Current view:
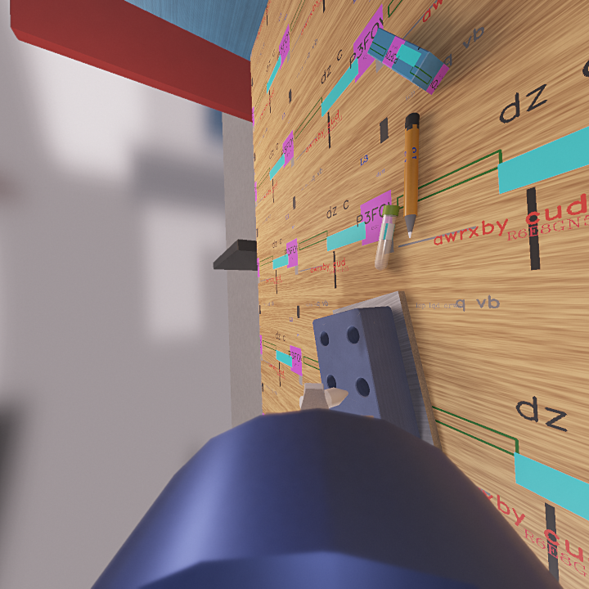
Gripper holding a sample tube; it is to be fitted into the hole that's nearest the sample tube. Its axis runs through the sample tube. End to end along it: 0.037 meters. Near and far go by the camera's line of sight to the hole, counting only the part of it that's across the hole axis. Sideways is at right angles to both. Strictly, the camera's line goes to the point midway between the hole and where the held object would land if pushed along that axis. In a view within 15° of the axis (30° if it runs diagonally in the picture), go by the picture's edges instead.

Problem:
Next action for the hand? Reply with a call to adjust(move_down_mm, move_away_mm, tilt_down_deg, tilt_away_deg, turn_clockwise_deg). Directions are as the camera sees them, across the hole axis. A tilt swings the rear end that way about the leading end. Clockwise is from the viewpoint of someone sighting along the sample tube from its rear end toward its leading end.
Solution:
adjust(-0.7, 0.4, 0, 0, 0)
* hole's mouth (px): (362, 387)
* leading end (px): (346, 392)
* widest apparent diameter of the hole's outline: 20 px
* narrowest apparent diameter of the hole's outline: 12 px
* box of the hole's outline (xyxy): [355, 377, 368, 396]
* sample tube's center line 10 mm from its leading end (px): (336, 395)
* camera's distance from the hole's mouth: 19.8 cm
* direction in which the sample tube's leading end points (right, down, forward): [0.88, -0.02, 0.48]
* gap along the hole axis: 16 mm
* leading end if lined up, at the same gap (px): (346, 391)
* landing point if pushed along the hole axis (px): (362, 388)
